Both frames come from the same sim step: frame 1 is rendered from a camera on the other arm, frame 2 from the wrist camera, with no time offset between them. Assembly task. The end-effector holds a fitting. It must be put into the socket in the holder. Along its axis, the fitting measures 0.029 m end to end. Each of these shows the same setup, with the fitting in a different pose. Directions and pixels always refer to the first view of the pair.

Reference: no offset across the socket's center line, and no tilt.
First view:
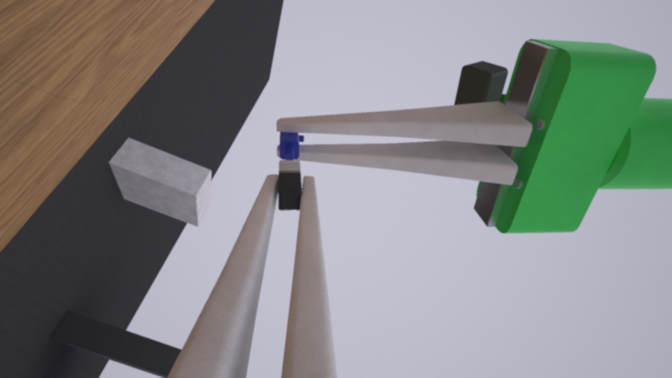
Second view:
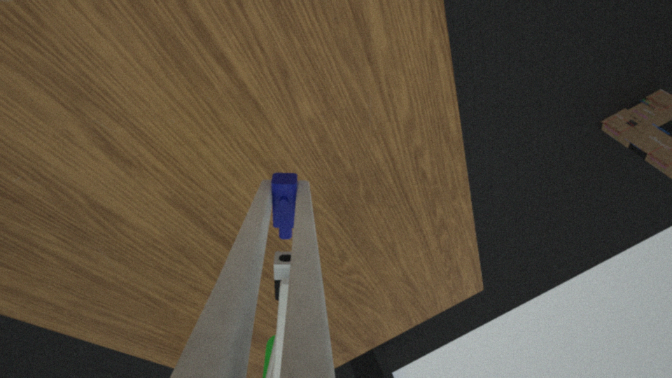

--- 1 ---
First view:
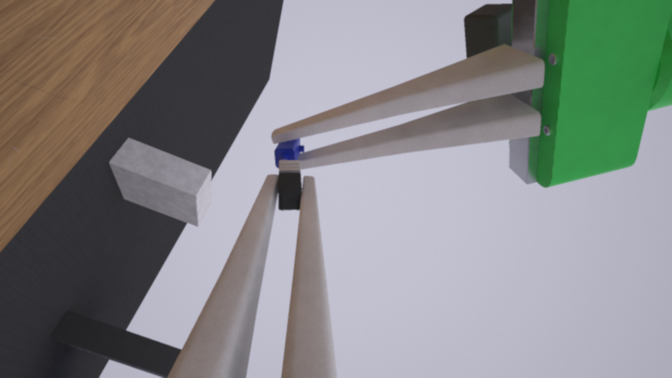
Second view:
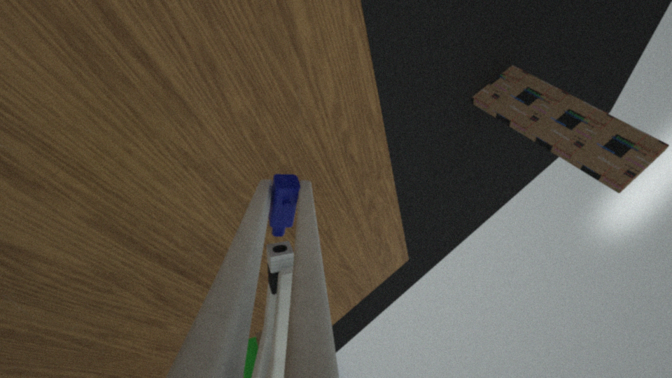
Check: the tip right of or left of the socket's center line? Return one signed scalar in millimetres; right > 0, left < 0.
-3.5
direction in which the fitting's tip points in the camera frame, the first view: [-0.04, 0.42, -0.91]

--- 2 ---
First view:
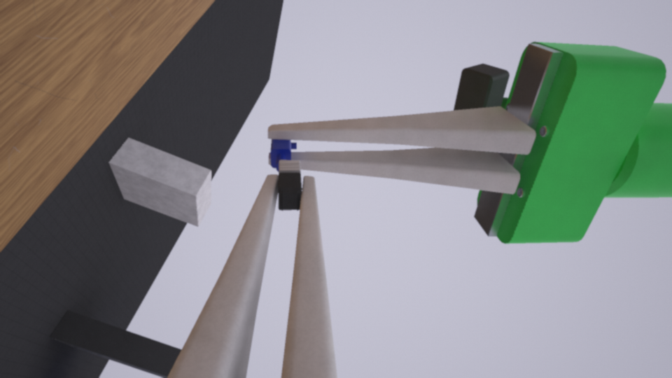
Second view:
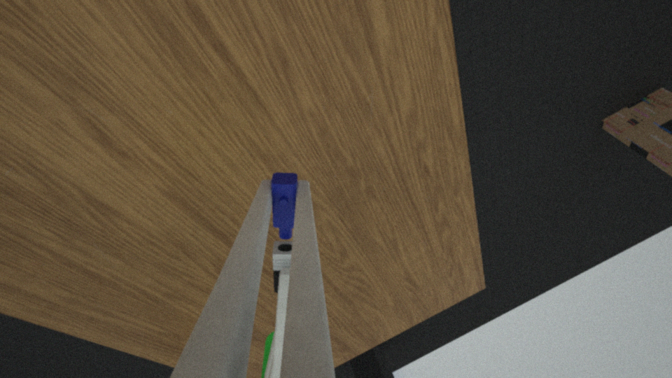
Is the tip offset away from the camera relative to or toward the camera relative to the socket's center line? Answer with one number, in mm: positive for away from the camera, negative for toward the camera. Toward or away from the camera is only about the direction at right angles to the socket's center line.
-0.1
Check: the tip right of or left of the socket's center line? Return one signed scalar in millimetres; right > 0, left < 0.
-3.9
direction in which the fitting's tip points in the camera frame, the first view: [0.11, 0.52, -0.84]

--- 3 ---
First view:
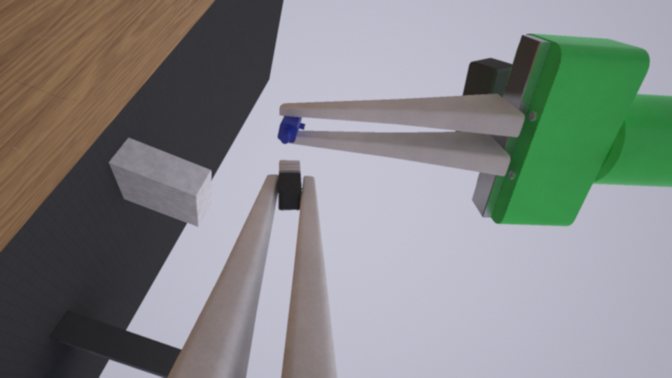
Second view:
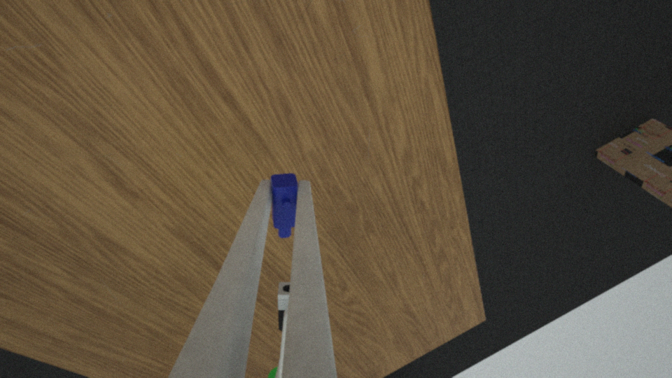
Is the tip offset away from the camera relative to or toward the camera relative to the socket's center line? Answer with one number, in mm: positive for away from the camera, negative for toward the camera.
-2.2
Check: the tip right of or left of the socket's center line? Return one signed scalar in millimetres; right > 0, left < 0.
-2.2
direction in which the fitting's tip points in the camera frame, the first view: [-0.04, 0.50, -0.86]

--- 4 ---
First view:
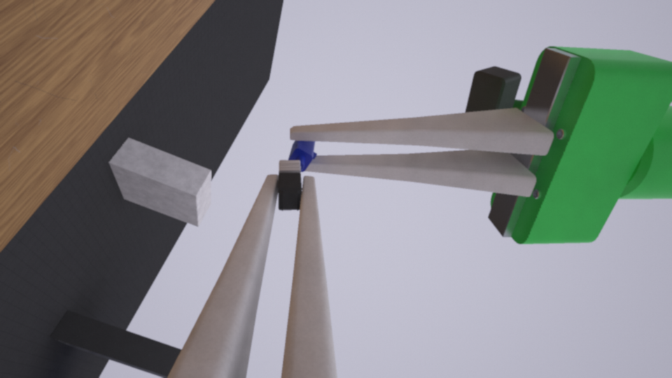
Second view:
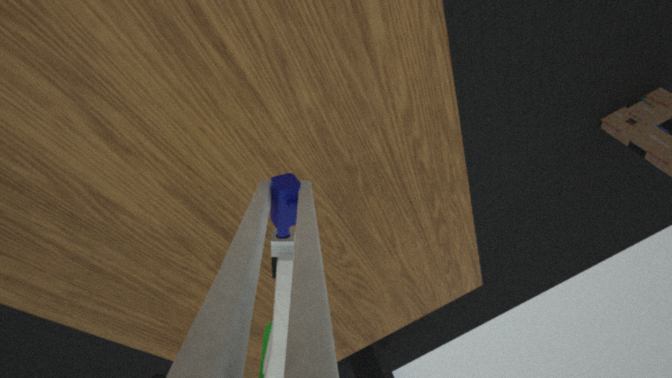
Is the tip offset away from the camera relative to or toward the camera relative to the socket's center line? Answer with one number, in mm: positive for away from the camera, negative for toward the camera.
0.6
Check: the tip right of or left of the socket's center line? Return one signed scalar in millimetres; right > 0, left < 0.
3.9
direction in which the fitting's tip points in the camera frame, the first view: [0.00, 0.47, -0.88]
